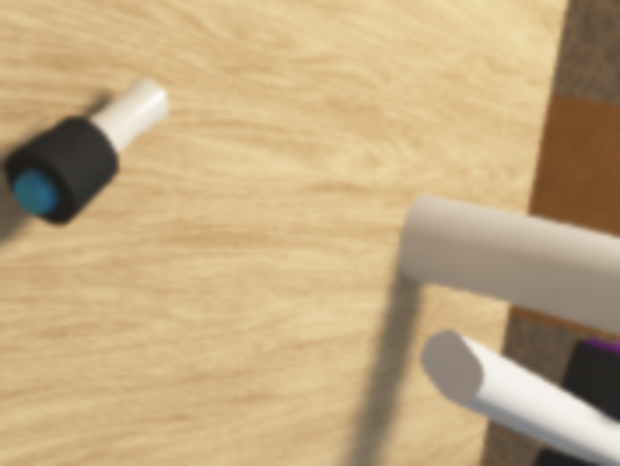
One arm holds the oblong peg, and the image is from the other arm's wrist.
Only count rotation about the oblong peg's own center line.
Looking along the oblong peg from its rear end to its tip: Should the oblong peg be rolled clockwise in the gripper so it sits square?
yes
